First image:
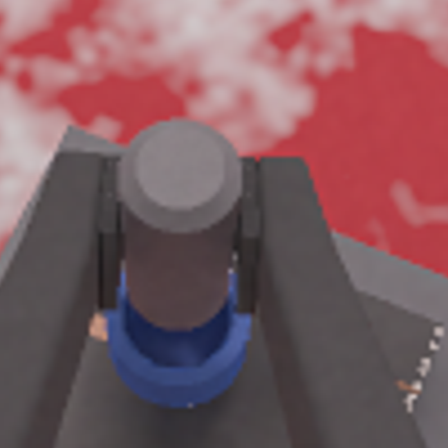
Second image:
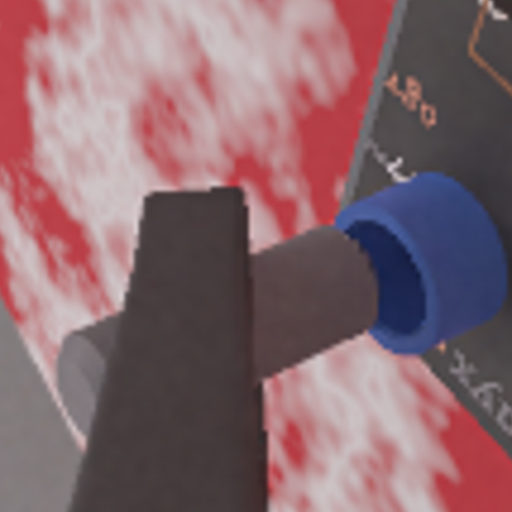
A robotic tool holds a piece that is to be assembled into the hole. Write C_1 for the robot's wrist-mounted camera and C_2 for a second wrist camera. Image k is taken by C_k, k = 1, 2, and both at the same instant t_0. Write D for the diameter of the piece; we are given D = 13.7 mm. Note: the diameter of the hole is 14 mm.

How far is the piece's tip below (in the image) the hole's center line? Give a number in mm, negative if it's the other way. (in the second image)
-2.2
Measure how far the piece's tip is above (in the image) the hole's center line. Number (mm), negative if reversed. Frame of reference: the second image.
2.2
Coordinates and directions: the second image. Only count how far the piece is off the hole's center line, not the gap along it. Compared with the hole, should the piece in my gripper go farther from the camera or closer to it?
It should go closer to the camera.
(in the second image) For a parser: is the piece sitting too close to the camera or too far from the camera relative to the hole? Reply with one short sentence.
It is too far from the camera.
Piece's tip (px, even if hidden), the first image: (177, 285)
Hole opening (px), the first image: (177, 315)
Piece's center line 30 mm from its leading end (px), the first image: (179, 196)
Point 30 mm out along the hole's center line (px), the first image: (176, 230)
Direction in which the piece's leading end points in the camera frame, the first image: [-0.01, 0.40, 0.92]
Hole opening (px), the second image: (382, 280)
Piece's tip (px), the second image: (353, 273)
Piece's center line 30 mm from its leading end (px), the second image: (141, 370)
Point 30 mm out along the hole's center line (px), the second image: (169, 381)
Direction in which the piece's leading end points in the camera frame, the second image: [0.82, -0.36, 0.46]
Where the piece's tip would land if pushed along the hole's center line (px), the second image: (362, 269)
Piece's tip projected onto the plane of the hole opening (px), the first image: (177, 288)
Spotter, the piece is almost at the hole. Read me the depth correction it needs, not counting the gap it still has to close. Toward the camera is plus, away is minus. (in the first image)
+3.8 mm
